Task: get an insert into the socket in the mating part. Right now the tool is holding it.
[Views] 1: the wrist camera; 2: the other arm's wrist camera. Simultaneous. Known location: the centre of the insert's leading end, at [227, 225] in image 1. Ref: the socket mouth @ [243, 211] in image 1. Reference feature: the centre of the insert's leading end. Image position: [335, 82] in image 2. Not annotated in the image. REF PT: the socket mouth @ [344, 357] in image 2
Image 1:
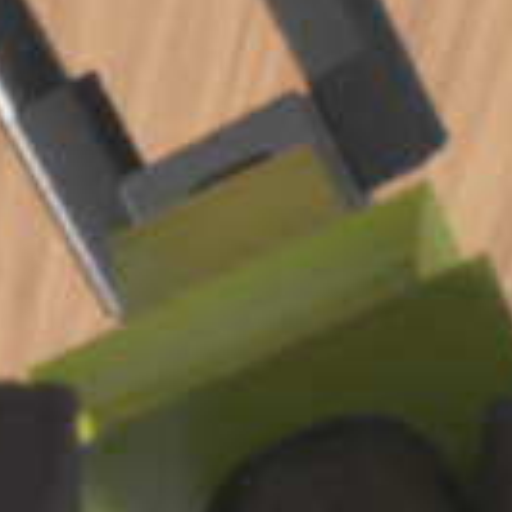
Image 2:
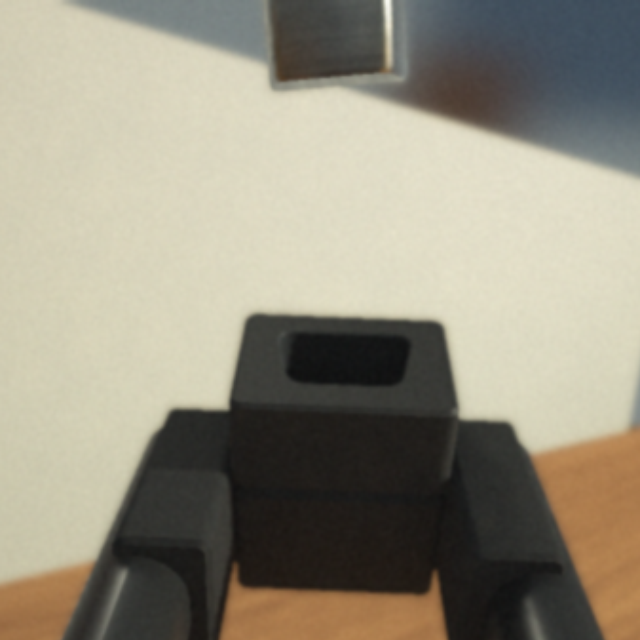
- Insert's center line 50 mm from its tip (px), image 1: [320, 493]
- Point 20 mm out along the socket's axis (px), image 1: [208, 218]
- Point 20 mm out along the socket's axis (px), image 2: [356, 136]
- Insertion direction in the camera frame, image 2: [-0.03, 0.79, 0.61]
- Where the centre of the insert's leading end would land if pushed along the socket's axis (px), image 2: [326, 348]
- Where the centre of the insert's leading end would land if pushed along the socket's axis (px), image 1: [266, 216]
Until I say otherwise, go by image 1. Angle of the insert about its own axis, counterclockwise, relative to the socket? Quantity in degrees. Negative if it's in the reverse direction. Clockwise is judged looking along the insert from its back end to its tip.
-3
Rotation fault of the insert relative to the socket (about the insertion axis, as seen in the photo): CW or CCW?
CW
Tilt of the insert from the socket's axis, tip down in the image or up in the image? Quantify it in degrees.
Up, 15 deg
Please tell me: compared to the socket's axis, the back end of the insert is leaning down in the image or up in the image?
Down
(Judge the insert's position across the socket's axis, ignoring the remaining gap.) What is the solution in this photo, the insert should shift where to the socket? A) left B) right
A
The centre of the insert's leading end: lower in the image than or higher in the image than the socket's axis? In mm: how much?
0 mm
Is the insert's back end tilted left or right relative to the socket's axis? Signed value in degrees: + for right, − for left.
15
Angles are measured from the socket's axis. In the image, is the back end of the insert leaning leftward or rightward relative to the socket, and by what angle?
Rightward, 15°
